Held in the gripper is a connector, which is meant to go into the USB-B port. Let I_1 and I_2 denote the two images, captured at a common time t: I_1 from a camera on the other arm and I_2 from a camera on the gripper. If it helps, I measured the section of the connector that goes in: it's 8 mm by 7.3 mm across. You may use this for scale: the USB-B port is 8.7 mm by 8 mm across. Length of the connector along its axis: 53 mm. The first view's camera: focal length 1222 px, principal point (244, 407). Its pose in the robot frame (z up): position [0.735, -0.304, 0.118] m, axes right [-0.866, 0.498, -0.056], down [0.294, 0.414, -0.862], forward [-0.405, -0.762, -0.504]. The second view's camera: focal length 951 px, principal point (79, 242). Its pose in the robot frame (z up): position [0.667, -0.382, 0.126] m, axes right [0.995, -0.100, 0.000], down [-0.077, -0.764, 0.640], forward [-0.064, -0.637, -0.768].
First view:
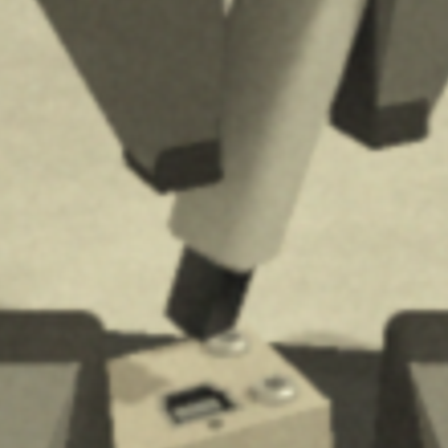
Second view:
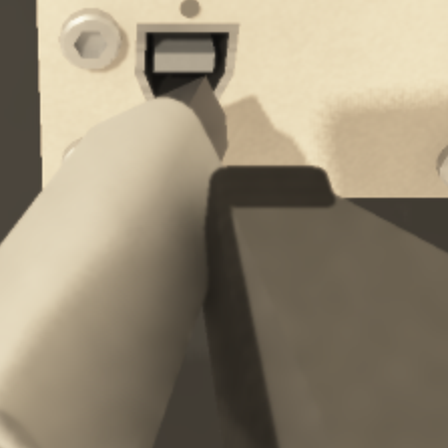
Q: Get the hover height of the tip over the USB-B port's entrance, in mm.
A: 11.9
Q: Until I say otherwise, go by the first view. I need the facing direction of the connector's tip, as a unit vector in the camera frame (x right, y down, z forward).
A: [-0.28, 0.80, 0.52]
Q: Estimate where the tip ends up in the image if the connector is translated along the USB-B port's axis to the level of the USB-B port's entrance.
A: (203, 402)
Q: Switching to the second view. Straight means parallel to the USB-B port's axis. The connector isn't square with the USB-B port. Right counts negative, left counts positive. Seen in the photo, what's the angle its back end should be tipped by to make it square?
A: -14°
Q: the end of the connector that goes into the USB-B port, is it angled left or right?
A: right
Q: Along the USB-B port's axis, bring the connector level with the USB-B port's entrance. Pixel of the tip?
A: (176, 63)
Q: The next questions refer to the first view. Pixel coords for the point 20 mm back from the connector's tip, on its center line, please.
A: (240, 185)
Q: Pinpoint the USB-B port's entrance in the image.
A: (196, 402)
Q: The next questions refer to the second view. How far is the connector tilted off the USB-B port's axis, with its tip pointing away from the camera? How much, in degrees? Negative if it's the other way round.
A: 14
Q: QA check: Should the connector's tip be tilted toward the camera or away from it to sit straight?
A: The tip should be tilted 14° toward the camera.
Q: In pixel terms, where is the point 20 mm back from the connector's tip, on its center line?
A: (136, 215)
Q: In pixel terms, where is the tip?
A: (186, 124)
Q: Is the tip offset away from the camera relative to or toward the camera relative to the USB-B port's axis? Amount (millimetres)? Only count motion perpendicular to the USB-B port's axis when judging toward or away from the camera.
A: 0.5 mm toward
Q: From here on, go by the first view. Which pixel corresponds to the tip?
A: (196, 323)
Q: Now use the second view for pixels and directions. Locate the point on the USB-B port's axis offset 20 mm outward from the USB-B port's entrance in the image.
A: (203, 176)
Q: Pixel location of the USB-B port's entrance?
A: (184, 66)
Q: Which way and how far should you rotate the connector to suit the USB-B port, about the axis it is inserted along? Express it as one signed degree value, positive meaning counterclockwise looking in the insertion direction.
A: -32°
